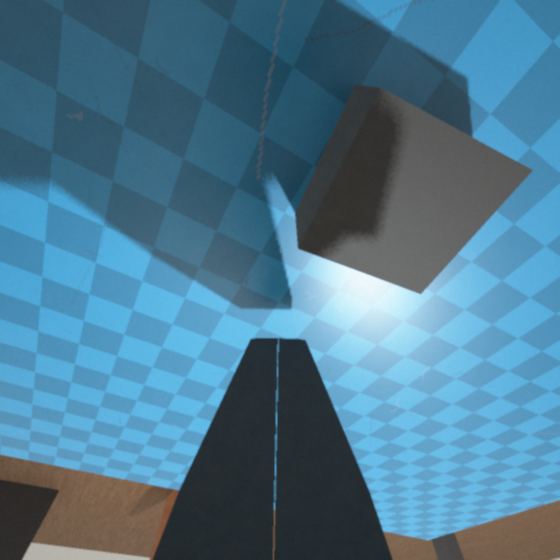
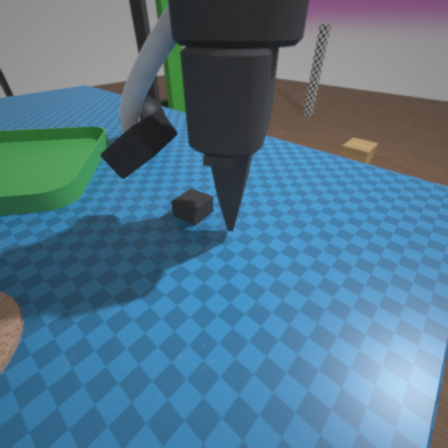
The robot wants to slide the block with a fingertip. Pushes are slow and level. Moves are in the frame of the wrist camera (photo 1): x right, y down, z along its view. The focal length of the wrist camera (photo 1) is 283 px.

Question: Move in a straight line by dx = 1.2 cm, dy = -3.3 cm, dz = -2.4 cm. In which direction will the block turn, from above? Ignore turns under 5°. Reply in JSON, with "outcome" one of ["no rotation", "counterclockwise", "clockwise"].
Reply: {"outcome": "clockwise"}

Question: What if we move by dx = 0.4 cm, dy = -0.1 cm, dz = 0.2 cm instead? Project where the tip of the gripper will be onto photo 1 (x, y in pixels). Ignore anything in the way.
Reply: [292, 337]

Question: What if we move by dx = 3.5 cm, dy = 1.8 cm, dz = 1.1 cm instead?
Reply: [381, 388]

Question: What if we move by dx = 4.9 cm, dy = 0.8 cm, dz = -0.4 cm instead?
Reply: [449, 372]

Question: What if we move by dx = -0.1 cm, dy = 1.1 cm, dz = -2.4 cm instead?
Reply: [272, 420]
